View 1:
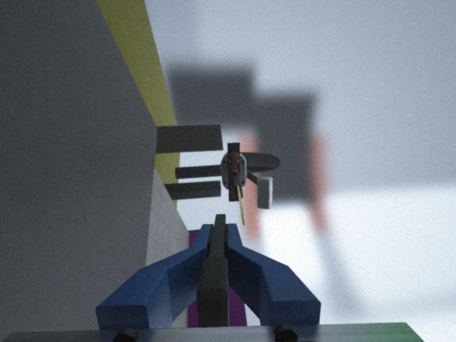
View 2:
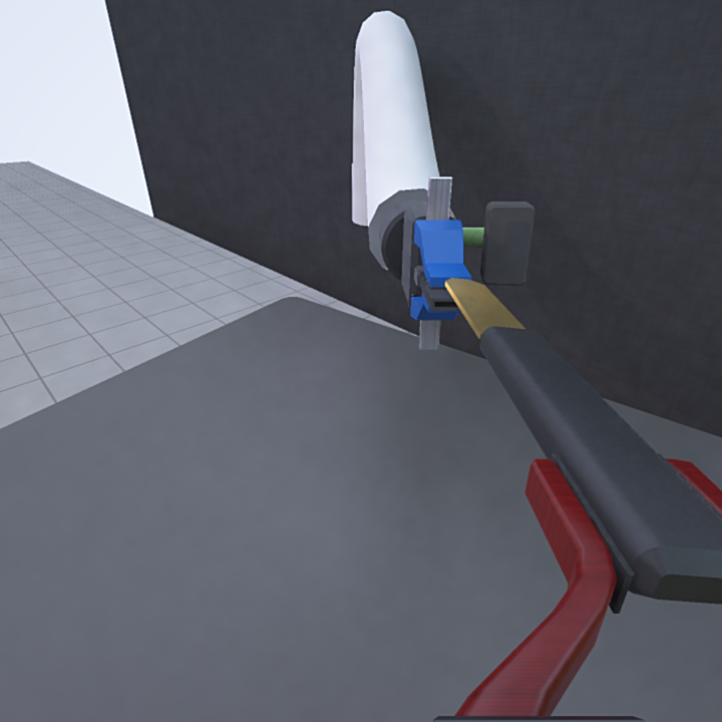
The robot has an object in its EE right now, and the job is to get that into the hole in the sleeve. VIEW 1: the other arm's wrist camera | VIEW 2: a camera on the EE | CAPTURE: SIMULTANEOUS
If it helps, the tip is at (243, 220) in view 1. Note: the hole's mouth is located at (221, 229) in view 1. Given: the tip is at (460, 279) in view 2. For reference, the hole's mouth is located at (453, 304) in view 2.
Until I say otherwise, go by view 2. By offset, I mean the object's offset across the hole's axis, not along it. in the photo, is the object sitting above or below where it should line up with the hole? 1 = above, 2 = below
1

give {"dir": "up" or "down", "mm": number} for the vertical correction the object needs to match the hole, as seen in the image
{"dir": "down", "mm": 14.0}

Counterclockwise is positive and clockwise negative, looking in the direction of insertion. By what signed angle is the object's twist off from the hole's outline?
-6°

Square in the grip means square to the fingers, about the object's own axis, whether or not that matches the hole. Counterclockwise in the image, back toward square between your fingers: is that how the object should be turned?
Yes

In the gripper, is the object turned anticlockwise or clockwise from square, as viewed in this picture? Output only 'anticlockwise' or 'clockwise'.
clockwise
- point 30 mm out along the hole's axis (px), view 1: (223, 209)
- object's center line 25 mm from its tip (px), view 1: (241, 206)
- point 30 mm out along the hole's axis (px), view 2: (468, 330)
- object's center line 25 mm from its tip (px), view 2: (475, 298)
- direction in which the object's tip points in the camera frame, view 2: [0.00, -0.41, 0.91]
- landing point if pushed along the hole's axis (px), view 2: (455, 272)
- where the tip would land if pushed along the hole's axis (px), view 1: (244, 229)
